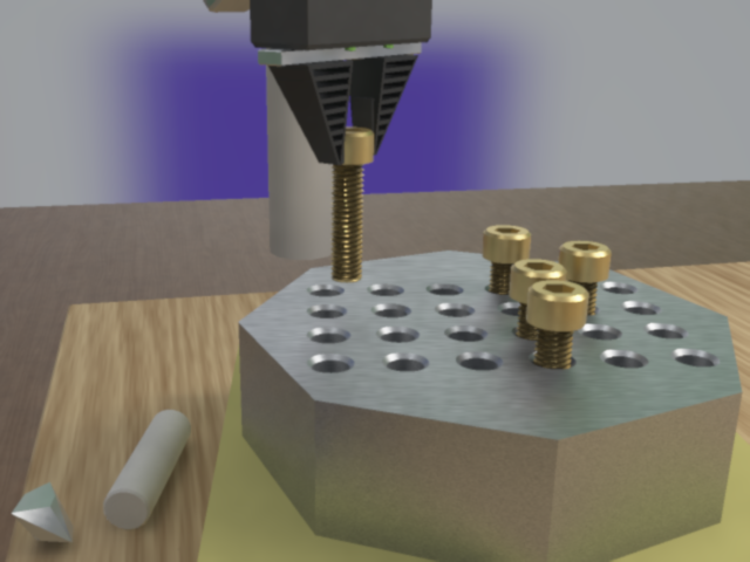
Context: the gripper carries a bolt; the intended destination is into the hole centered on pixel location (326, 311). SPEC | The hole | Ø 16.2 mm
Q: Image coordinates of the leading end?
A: (346, 278)

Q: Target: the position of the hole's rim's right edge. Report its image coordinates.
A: (343, 311)

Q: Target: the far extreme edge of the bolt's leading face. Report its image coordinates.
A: (346, 274)

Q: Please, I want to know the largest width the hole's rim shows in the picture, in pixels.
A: 33

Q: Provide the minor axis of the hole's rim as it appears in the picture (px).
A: 11

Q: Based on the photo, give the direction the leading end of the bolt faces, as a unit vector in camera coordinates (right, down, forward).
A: [-0.02, 0.95, 0.31]

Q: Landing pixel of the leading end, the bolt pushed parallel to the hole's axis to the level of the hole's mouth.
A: (346, 301)

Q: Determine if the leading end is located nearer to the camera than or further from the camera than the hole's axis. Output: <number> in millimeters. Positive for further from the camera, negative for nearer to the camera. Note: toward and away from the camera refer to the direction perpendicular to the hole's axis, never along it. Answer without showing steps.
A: 14
